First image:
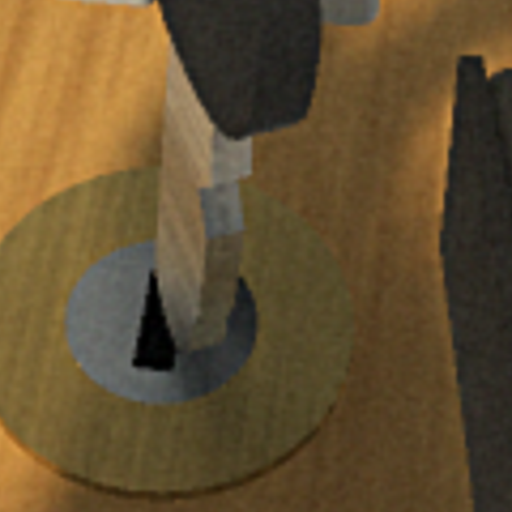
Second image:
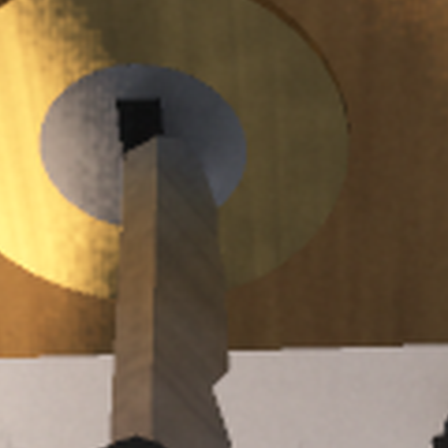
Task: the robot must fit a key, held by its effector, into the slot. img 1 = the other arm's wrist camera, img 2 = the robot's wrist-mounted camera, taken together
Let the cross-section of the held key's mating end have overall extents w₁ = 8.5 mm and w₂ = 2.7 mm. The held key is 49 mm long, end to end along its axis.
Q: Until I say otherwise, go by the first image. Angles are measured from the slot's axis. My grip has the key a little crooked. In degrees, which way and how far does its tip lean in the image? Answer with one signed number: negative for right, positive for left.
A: 2.2°
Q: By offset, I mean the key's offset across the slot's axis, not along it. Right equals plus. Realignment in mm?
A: -2.1 mm
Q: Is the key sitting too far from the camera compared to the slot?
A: No
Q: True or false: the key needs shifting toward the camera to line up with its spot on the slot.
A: False
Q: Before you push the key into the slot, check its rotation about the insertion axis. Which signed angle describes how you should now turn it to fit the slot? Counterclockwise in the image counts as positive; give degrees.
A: -29.1°
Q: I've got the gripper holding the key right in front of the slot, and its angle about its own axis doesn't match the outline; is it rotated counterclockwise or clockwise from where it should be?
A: It's rotated 29.1° counterclockwise from where it should be.
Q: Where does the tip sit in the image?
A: [189, 331]
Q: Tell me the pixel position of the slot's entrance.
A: [161, 320]
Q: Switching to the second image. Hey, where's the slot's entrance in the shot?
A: [143, 150]
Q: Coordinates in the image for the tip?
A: [176, 160]
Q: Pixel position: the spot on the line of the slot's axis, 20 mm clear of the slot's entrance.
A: [123, 349]
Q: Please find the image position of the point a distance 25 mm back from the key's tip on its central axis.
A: [173, 421]
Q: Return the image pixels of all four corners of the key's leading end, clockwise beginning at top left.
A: [150, 156], [182, 139], [201, 164], [170, 180]
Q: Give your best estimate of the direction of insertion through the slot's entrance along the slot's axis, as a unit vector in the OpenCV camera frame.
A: [-0.04, -0.64, 0.77]
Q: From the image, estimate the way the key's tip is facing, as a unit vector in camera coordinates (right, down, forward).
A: [-0.08, -0.64, 0.77]
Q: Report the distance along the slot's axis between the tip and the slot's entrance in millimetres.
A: 0.2 mm
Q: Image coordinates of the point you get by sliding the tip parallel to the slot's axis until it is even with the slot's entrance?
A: [176, 158]
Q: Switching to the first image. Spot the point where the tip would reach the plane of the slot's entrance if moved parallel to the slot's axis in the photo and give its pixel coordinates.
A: [189, 333]
